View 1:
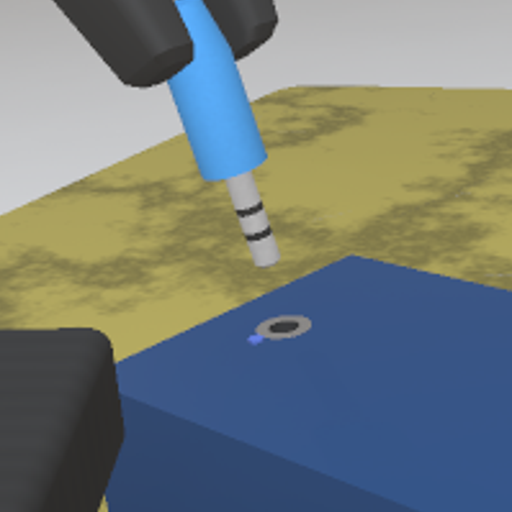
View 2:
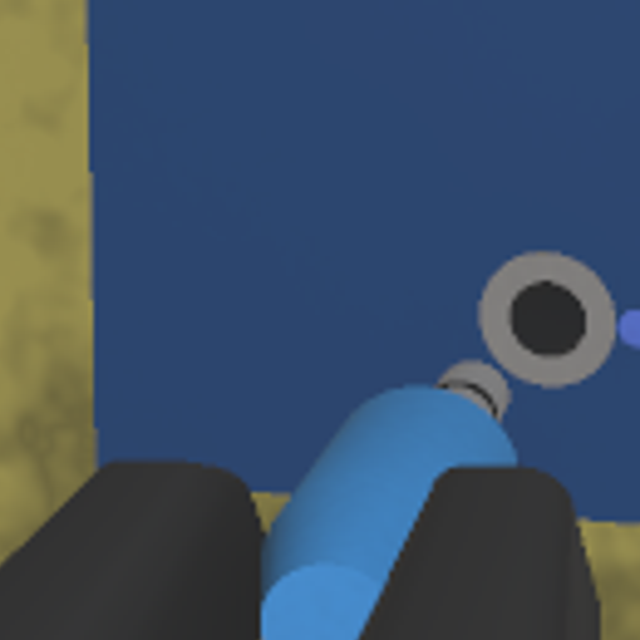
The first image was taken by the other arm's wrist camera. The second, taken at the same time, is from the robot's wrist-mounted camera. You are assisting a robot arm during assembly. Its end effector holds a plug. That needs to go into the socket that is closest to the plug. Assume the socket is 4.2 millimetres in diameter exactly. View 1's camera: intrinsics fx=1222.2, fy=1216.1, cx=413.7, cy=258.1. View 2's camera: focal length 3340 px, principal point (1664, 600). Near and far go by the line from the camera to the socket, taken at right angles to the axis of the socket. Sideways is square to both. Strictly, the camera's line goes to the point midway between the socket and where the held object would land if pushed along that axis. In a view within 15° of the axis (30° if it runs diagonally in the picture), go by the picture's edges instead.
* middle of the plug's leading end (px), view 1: (269, 263)
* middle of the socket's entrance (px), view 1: (284, 327)
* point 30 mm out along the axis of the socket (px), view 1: (254, 103)
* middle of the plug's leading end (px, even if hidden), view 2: (475, 391)
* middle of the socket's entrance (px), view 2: (548, 319)
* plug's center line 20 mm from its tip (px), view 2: (400, 512)
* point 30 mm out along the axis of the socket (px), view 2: (337, 419)
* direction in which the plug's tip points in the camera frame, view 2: [-0.16, -0.34, 0.93]
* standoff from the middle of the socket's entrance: 8.0 mm
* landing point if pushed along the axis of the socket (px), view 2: (525, 365)
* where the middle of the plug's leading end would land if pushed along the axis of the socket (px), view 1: (276, 319)

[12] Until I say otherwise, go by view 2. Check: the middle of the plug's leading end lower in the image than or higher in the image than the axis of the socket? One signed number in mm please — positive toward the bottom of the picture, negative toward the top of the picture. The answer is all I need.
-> 1.7

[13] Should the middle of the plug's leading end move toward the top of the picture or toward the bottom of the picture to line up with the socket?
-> up

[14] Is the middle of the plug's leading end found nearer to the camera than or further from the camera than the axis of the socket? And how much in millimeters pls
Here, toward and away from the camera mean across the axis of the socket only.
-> 2.3 mm further

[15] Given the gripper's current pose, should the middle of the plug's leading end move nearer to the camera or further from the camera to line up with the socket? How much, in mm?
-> 2.3 mm nearer

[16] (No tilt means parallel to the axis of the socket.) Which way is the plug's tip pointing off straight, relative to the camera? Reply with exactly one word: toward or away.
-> away

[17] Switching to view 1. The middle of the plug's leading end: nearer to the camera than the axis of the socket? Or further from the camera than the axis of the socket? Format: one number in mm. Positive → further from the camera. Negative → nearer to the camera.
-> 2.8

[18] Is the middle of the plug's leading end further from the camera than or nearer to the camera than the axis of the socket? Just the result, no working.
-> further
